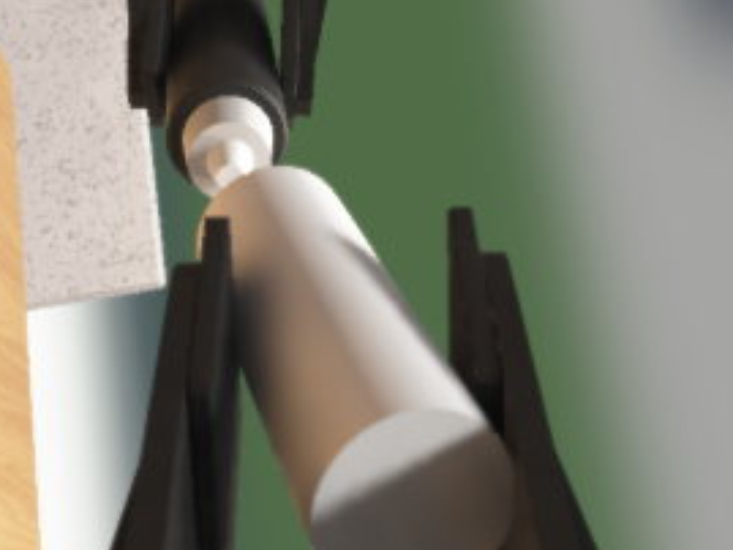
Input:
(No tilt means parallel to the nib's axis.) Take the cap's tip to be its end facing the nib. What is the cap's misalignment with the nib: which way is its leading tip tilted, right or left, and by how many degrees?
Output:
Left, 9.4 degrees

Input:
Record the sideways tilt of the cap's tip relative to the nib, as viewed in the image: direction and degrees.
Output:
Left, 9.4°

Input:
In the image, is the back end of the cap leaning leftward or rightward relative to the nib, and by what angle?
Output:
Rightward, 9.4°

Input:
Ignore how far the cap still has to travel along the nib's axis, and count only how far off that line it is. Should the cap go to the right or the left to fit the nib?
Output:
It should go to the left.

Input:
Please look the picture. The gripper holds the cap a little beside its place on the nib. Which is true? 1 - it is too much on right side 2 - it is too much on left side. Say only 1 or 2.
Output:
1

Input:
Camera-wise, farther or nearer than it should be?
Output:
Nearer
